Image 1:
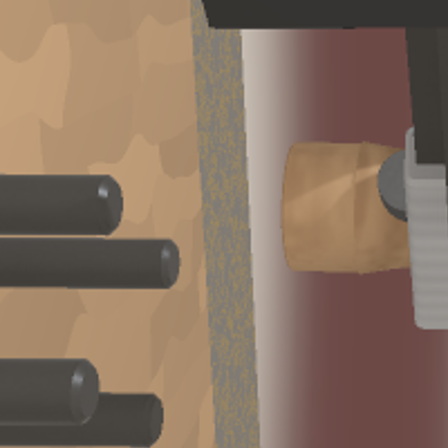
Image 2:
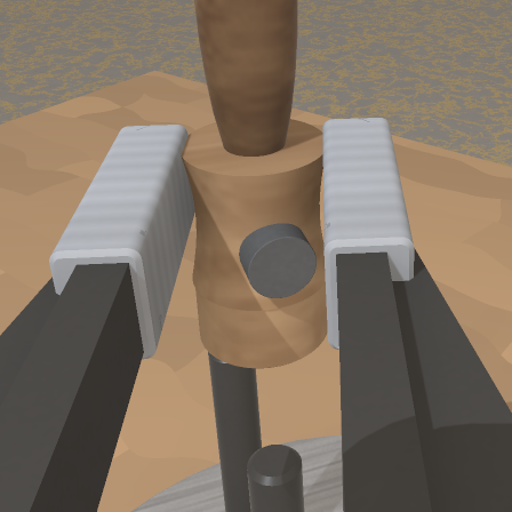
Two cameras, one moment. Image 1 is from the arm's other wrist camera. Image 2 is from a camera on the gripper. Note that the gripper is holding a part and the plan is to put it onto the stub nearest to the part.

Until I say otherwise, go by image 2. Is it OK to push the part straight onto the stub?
Yes. It's lined up and straight, so push it straight on.
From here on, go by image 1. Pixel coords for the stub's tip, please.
[114, 205]
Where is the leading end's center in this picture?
[293, 206]
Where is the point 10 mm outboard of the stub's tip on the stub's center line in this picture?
[192, 205]
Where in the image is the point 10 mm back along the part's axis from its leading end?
[370, 207]
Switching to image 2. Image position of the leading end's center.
[264, 328]
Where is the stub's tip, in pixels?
[274, 460]
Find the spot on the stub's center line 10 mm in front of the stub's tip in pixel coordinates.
[270, 406]
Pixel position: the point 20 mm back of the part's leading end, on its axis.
[257, 192]
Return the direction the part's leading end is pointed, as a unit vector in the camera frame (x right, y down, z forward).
[-0.01, 0.90, 0.43]
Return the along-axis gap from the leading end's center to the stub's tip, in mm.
23
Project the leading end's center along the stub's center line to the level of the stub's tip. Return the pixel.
[274, 460]
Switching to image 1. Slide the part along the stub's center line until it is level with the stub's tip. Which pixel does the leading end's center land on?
[114, 205]
